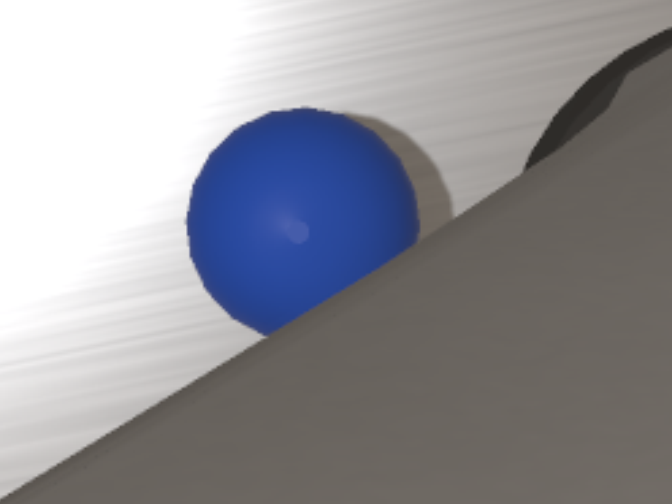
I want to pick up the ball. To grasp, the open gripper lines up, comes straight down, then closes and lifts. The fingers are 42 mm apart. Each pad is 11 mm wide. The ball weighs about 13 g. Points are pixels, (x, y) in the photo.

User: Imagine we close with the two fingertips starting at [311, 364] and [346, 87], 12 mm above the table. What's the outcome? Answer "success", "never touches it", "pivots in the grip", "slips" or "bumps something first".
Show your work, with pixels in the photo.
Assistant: Way in: clear.
The fingers overlap it by 22 mm from their tips.
Width at the pads: 34 mm
Once gripped, the pads press on it head-on.
Weight: about 13 g
Center of mass: [303, 224], 4 mm horizontally from the middle of where it's gripped
The pads can hold that.
Answer: success
